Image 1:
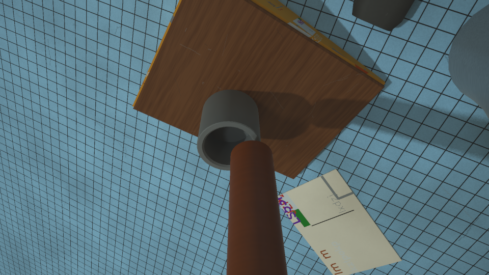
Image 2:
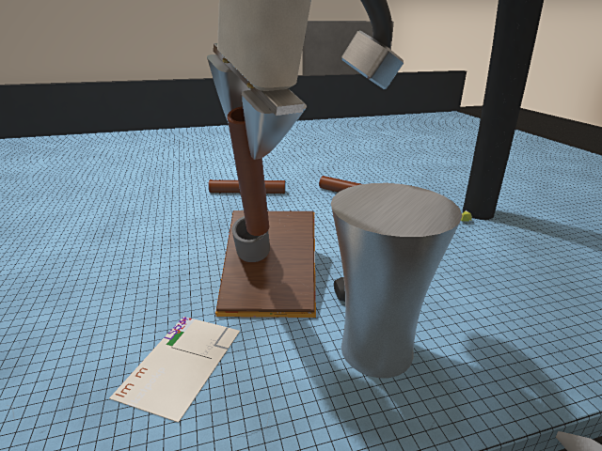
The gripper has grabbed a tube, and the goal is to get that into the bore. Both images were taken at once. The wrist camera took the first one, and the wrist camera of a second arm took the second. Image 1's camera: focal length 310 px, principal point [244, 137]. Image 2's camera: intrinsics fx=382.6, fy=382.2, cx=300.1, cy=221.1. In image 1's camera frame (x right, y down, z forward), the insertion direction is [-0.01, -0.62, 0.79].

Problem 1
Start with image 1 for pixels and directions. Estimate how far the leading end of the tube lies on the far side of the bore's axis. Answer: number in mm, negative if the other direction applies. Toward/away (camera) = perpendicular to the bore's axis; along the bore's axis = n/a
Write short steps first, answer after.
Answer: Image 1: tip at [251, 156], bore at [229, 148]
Image 2: tip at [257, 227], bore at [249, 228]
Let g be the gap along the axis, d the offset away from image 1's camera, and s the offset to the right in image 1
s ≈ 10.9 mm
In image 1 it looks 3.6 mm out along the axis: 0.65 g + 0.76 d - 0.04 s = 3.6
In image 2 it looks -0.1 mm out along the axis: 0.64 g - 0.23 d - 0.73 s = -0.1
Solving: g = 10.9 mm, d = -4.0 mm
So: -4.0

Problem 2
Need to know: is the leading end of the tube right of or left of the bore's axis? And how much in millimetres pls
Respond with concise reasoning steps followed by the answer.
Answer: Tip at [251, 156], bore at [229, 148]
Gap along the axis ≈ 10.8 mm
Pushed straight in, it lands at [250, 142]
Its miss has a component of 21.9 px right
Scale that way ≈ 2.01 px/mm
Offset = 21.9 / 2.01 = 10.9 mm
So: 10.9 mm right
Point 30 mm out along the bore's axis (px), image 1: [227, 193]
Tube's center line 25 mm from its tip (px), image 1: [253, 197]
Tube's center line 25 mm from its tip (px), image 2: [255, 207]
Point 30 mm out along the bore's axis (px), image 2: [246, 205]
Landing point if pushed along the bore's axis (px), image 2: [259, 234]
